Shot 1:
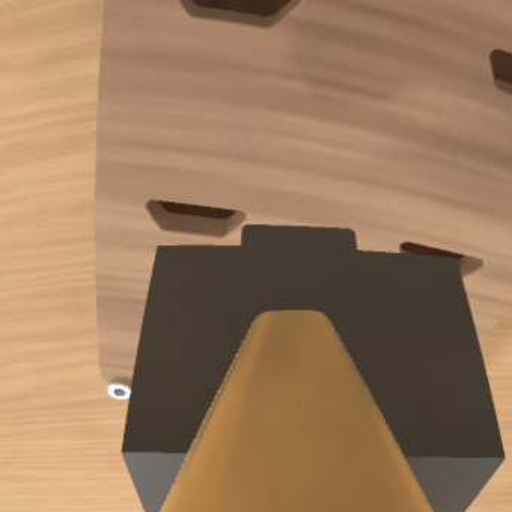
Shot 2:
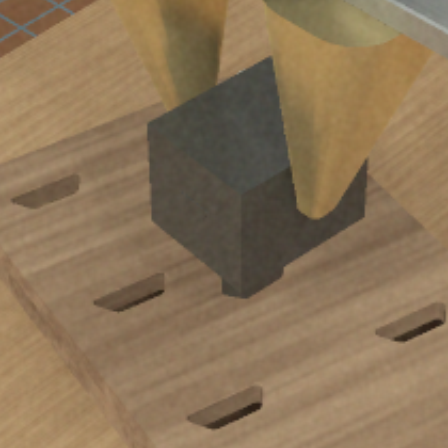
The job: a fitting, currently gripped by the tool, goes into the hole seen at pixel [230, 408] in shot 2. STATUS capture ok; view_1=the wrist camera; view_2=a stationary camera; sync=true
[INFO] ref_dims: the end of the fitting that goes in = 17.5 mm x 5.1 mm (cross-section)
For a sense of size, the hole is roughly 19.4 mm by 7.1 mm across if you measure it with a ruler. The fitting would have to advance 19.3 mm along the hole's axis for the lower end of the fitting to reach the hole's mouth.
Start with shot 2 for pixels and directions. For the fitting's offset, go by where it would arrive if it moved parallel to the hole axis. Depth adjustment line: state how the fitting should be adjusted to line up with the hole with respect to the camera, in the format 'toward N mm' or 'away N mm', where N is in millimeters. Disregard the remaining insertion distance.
toward 20.6 mm
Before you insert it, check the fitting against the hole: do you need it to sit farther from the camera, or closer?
Closer
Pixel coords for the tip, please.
(257, 282)
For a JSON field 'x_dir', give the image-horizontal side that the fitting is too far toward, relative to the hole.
right
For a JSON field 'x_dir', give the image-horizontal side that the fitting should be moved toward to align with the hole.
left
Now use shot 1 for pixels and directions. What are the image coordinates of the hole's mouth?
(195, 220)
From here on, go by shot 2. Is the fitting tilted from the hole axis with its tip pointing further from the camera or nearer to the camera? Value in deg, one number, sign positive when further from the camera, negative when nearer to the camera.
1.3
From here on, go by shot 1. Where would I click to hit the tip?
(297, 237)
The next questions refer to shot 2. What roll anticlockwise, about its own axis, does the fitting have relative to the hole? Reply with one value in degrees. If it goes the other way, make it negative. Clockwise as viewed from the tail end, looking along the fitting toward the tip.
9.5
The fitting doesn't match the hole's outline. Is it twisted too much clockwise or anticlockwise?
anticlockwise
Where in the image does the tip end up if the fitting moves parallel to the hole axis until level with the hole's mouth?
(258, 342)
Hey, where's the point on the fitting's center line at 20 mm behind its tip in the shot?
(258, 217)
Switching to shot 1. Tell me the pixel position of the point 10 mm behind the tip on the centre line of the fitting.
(299, 281)
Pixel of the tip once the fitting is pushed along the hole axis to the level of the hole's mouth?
(295, 172)
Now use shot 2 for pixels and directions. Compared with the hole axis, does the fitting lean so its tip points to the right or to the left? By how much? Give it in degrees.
0.9° left
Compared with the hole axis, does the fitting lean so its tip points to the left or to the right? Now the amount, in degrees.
0.9° left
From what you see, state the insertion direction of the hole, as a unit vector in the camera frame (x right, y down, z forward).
[0.04, 0.72, 0.69]
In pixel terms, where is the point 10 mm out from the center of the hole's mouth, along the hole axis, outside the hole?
(229, 377)
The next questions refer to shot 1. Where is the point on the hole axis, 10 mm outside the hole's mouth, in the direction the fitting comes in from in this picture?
(190, 252)
